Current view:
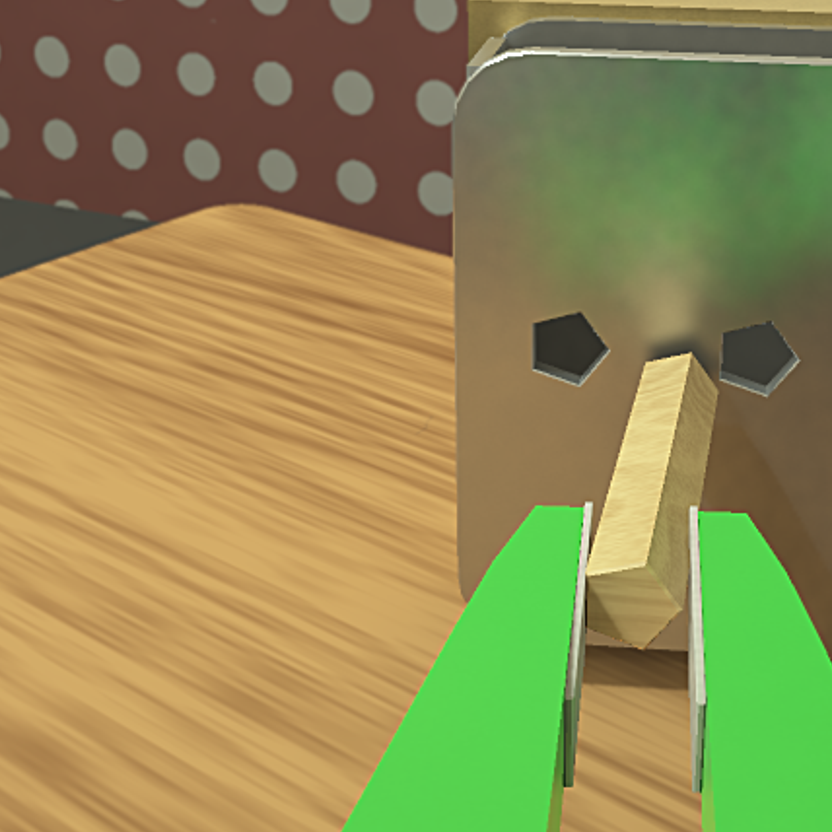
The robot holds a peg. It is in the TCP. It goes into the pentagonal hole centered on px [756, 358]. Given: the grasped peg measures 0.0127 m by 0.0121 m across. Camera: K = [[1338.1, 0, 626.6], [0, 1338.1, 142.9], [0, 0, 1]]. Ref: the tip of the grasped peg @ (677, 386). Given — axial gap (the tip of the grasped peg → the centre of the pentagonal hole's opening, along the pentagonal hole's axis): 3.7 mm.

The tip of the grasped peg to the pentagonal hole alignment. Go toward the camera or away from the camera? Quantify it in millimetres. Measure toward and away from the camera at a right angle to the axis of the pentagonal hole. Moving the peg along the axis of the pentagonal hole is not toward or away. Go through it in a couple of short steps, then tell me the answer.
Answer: Tip at (677, 386), pentagonal hole at (756, 358)
Gap along the axis ≈ 3.7 mm
Pushed straight in, it lands at (678, 376)
Its miss has a component of 18.7 px away from the camera
Scale that way ≈ 5.49 px/mm
Offset = 18.7 / 5.49 = 3.4 mm
Answer: 3.4 mm toward
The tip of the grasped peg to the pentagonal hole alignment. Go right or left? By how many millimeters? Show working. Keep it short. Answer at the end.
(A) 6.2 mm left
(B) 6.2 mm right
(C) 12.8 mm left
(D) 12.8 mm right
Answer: Tip at (677, 386), pentagonal hole at (756, 358)
Gap along the axis ≈ 3.7 mm
Pushed straight in, it lands at (678, 376)
Its miss has a component of 77.3 px left
Scale that way ≈ 6.02 px/mm
Offset = 77.3 / 6.02 = 12.8 mm
Answer: D
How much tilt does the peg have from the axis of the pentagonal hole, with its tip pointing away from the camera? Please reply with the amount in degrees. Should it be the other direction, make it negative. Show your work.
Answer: If it were straight, the peg would be seen about 27° from end-on
It's seen about 27° from end-on
Its back end leans 27 - 27 = 0°
Answer: 0
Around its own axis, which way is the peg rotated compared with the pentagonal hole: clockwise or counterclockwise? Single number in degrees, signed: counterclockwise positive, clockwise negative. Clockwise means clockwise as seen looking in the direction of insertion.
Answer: 0
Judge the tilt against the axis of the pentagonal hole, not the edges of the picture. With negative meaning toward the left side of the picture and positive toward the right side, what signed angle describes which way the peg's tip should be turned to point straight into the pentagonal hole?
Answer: -4°
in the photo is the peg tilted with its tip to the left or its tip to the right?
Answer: right
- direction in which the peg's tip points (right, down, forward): [0.14, -0.28, 0.95]
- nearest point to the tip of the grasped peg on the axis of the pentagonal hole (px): (756, 368)
